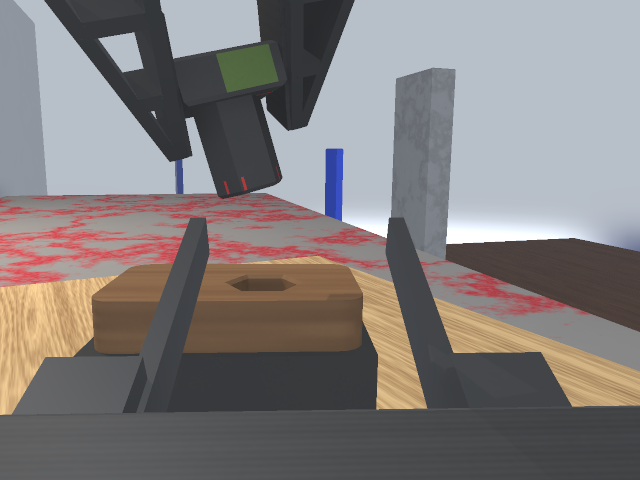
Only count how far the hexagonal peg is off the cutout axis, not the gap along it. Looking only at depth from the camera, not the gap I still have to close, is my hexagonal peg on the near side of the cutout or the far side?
It's on the far side.

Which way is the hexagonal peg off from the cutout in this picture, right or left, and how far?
Left, 3.0 mm

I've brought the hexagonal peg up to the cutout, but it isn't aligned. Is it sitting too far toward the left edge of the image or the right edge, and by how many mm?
The left edge, 3.0 mm

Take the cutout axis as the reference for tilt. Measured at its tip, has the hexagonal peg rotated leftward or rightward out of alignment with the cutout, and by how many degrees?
Rightward, 16°

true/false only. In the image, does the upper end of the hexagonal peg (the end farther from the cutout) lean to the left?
true
